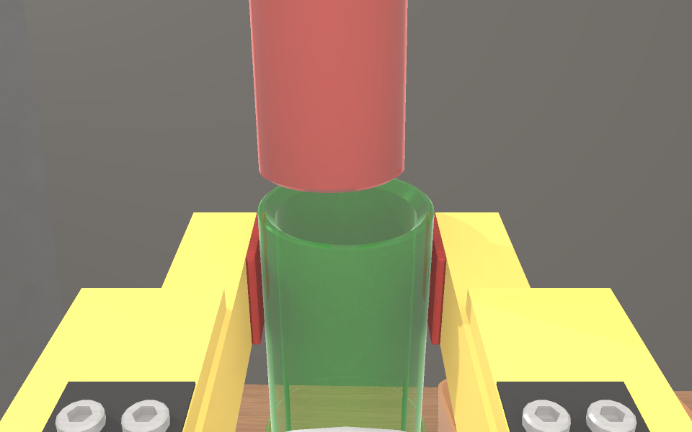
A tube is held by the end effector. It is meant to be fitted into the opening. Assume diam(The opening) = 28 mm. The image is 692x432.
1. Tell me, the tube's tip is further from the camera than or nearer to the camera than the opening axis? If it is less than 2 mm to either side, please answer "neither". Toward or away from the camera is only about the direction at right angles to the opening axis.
Nearer

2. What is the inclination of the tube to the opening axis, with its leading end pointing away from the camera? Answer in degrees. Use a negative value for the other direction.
-6

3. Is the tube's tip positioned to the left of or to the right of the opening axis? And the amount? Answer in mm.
Left, 2.7 mm

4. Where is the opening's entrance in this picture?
[346, 205]

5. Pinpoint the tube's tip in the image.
[331, 171]

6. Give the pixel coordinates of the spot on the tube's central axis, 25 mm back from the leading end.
[329, 34]

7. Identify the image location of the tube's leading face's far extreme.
[332, 153]

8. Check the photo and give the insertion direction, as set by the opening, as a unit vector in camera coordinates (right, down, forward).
[0.00, 0.89, 0.45]

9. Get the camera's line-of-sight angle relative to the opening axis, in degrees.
64°

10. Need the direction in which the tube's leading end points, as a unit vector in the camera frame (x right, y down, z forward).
[0.01, 0.93, 0.36]

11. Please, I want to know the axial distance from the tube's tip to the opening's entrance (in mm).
8.5 mm

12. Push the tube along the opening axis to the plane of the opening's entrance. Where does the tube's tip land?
[332, 212]

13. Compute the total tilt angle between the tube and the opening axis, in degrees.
6°
